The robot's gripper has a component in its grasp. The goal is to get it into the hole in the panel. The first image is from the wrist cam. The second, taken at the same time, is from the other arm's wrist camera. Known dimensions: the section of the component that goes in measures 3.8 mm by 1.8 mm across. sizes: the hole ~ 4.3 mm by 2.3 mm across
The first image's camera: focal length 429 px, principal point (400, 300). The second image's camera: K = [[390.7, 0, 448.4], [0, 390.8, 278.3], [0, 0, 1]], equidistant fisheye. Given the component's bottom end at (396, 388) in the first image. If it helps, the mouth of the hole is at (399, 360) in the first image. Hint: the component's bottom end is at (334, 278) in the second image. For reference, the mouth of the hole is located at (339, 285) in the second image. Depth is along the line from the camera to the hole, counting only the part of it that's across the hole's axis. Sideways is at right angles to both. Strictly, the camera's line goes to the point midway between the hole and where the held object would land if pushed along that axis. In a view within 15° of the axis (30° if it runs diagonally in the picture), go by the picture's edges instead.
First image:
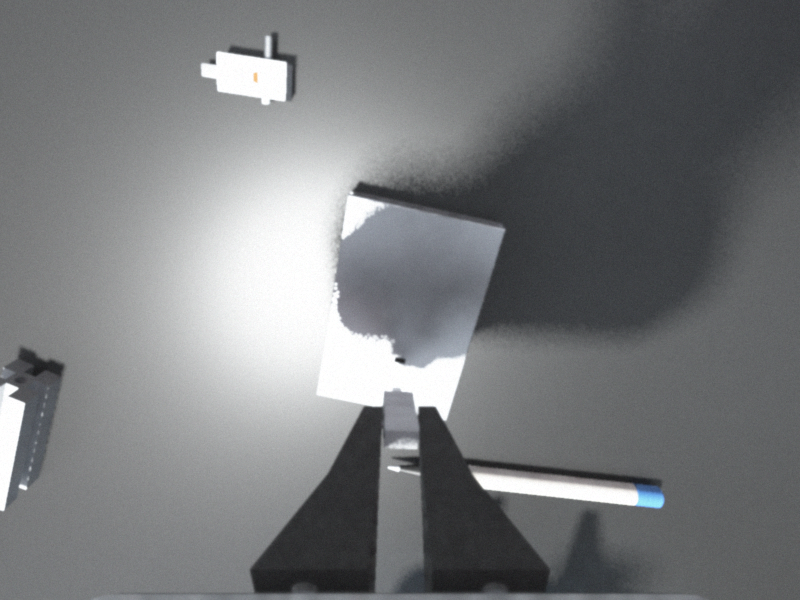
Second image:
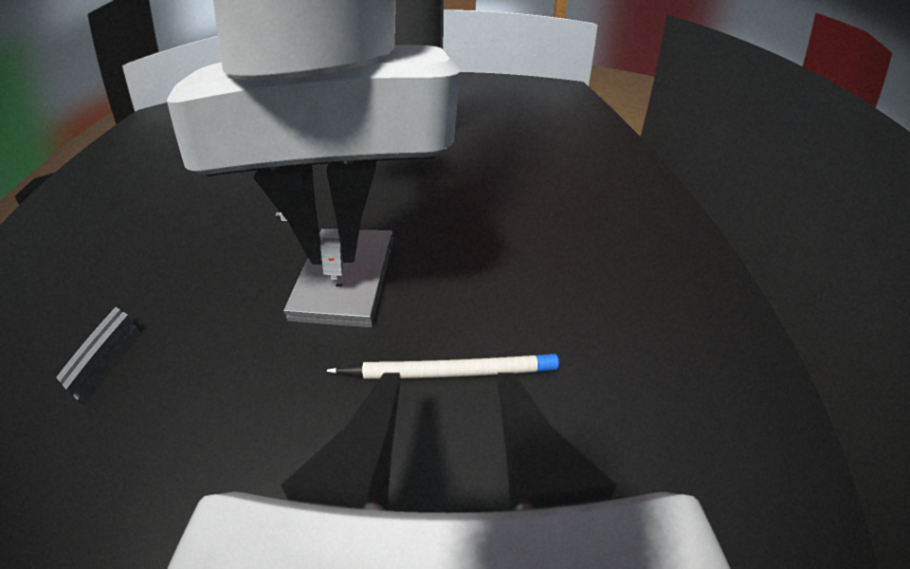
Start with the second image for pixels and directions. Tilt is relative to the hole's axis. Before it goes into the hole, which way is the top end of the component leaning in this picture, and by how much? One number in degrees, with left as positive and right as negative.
-6°
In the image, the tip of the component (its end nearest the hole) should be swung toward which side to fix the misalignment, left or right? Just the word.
right
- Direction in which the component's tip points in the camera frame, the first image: [-0.07, -0.39, 0.92]
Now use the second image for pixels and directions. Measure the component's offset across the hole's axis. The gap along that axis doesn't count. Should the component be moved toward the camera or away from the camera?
away from the camera
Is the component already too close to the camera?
Yes
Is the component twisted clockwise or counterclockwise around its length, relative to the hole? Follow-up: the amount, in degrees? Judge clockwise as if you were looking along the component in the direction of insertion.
Hard to tell from this view: somewhere between 10° clockwise and 19° counterclockwise. A closer look or another angle would help.
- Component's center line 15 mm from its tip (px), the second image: (332, 260)
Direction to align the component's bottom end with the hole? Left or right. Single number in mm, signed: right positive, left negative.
+2.0
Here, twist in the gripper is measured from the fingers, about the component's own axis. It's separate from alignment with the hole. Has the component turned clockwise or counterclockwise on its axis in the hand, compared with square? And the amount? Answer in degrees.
Can't tell exactly from this view: probably between 20° clockwise and 8° counterclockwise. I'd look again from closer, or from another side.
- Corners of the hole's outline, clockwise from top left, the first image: (395, 357), (405, 359), (404, 364), (393, 361)
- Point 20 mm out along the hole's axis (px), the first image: (397, 389)
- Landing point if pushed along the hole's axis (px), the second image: (337, 291)
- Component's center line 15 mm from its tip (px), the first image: (398, 413)
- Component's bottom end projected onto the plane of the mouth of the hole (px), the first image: (398, 372)
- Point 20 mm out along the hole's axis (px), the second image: (333, 261)
